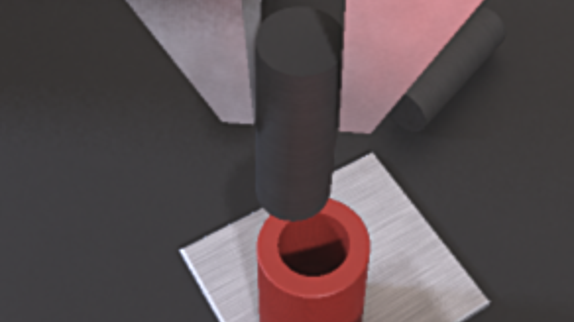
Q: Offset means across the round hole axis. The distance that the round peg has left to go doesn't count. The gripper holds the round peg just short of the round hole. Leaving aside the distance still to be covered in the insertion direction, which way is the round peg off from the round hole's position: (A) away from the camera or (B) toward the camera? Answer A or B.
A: B
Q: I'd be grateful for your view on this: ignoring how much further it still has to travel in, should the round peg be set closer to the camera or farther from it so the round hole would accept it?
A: farther
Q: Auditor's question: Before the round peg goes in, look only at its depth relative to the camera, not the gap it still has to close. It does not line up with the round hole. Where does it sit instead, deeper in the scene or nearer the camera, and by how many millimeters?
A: Nearer the camera, 1.9 mm
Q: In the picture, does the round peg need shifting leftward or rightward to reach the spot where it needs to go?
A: It needs shifting rightward.
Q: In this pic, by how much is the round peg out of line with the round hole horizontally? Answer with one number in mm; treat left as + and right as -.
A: +5.4 mm
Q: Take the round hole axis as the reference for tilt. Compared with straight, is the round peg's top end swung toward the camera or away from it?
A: The top end is swung toward the camera.
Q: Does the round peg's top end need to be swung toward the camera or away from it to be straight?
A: The top end needs to be swung away from the camera.
